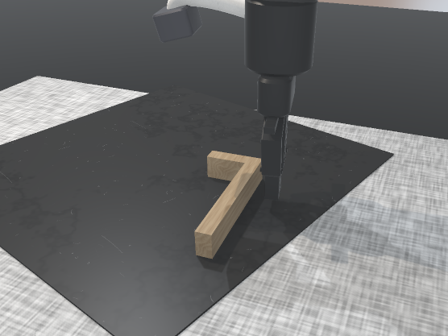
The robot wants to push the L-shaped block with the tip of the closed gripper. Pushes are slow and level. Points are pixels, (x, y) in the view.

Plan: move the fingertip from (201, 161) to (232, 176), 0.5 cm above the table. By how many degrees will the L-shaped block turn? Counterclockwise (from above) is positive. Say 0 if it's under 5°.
-18
